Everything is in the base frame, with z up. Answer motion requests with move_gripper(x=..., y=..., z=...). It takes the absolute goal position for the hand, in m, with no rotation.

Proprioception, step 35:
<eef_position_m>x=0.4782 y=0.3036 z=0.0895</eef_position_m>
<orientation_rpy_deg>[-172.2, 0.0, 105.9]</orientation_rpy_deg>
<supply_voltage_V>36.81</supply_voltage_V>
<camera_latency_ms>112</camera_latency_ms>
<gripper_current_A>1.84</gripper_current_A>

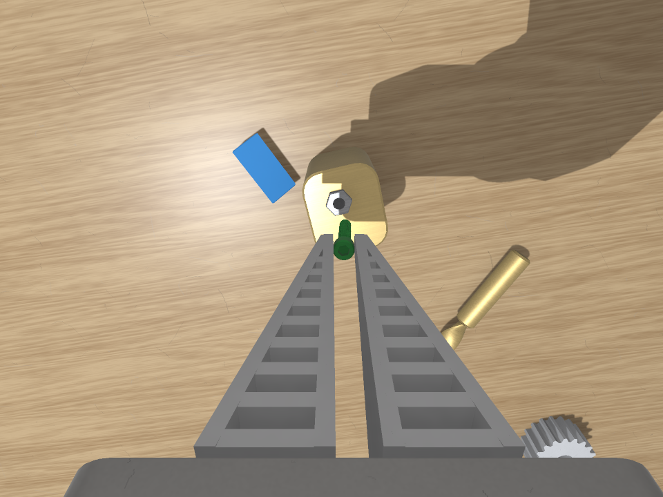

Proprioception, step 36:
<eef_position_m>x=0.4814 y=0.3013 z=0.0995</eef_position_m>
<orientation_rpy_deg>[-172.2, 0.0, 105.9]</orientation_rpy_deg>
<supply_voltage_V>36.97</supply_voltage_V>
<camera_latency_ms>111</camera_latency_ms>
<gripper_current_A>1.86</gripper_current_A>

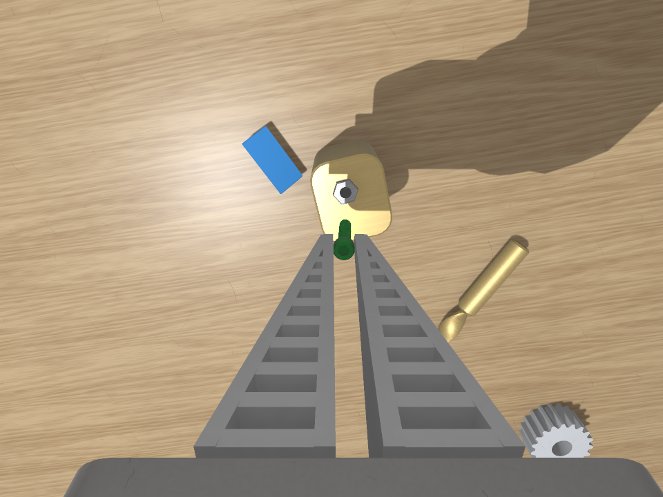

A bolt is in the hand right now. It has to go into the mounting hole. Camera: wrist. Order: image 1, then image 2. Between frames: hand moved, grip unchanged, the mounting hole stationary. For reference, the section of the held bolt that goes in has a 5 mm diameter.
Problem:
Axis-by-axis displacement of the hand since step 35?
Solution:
x=0.0032 y=-0.0023 z=0.0100
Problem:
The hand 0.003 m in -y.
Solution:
move_gripper(x=0.4814, y=0.2983, z=0.0995)
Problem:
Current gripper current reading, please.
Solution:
1.86 A
